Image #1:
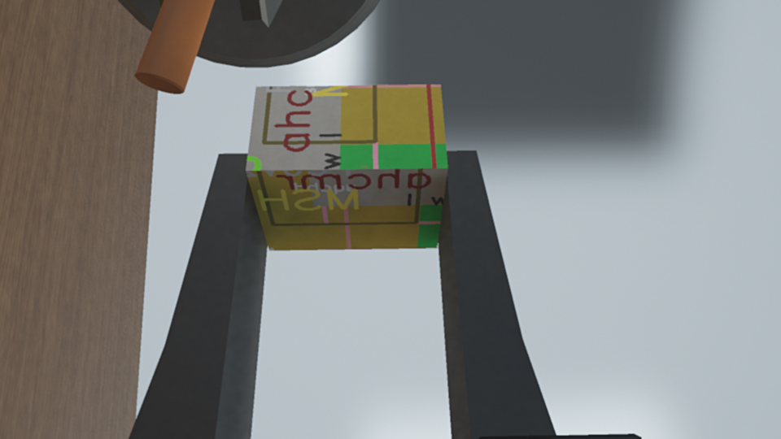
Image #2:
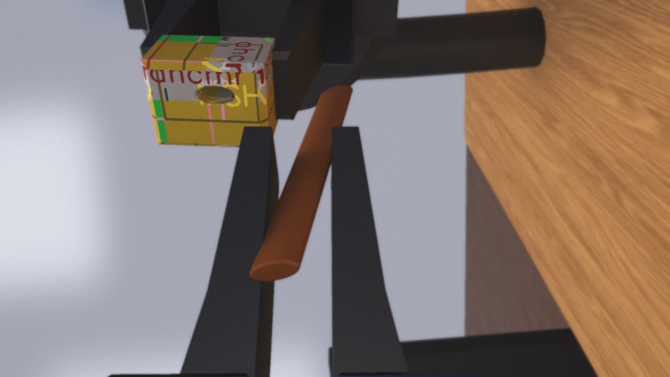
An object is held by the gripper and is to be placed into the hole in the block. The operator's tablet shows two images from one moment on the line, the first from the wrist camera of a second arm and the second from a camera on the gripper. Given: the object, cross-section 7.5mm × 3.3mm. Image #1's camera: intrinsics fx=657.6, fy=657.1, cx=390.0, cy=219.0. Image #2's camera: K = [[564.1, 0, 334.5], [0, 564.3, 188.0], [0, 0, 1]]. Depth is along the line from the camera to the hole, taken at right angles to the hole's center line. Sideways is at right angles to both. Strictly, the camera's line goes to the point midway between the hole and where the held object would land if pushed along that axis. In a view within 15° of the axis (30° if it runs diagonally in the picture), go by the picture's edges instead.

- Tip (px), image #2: (336, 93)
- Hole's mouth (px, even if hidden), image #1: (335, 112)
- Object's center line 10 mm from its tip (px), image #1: (175, 39)
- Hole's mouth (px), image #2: (215, 96)
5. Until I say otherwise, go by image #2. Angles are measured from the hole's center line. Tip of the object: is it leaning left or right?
Right.
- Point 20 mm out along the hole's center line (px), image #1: (338, 23)
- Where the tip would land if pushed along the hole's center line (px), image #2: (337, 87)
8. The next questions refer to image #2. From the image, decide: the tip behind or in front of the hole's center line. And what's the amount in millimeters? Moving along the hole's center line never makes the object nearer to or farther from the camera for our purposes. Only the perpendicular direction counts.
12.0 mm in front
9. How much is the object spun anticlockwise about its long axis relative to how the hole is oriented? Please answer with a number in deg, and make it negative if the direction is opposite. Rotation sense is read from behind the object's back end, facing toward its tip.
24.0
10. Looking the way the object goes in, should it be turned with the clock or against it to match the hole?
With it
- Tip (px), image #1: (159, 84)
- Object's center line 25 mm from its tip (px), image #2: (314, 156)
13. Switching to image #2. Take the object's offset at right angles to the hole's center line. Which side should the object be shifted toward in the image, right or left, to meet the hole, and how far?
Left, 24.0 mm
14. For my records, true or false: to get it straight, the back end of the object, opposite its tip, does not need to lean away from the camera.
True
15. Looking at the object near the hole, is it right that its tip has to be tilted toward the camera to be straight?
No
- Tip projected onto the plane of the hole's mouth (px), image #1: (155, 99)
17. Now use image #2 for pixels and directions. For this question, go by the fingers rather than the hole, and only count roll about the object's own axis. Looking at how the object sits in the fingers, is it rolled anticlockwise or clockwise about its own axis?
Anticlockwise
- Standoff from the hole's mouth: 3.1 mm
